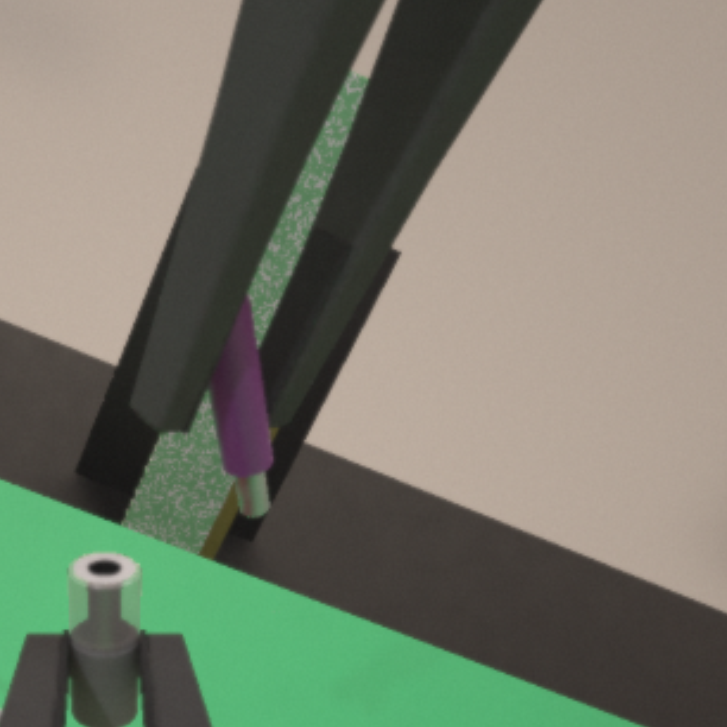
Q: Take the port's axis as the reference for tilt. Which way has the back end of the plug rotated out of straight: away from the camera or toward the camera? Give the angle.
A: Toward the camera, 12°
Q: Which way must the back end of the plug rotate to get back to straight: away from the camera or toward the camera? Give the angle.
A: Away from the camera, 12°
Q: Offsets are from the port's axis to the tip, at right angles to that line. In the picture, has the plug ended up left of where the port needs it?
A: No
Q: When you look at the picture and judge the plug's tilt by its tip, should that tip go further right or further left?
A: The tip should go further left.
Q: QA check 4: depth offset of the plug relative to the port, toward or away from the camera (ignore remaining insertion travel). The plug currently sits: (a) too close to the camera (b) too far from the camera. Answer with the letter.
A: b
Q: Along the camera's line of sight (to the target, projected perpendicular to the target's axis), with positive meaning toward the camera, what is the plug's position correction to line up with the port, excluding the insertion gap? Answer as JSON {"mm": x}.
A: {"mm": 23.7}
